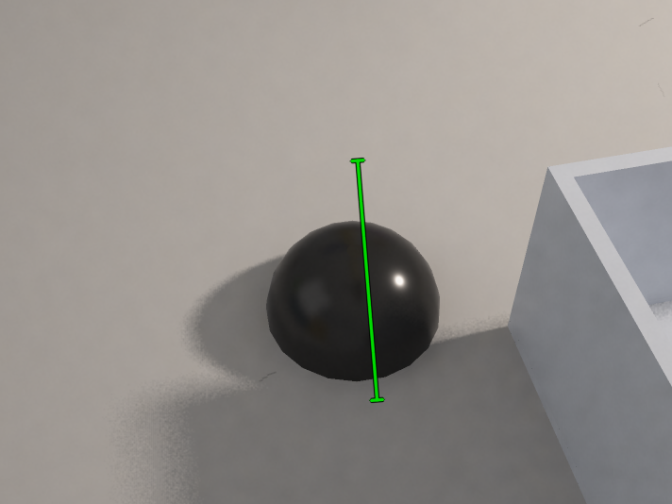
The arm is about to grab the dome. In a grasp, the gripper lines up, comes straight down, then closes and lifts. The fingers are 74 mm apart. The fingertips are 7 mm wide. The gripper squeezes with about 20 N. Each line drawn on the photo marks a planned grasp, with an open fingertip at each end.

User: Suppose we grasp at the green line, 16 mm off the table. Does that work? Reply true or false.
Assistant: false
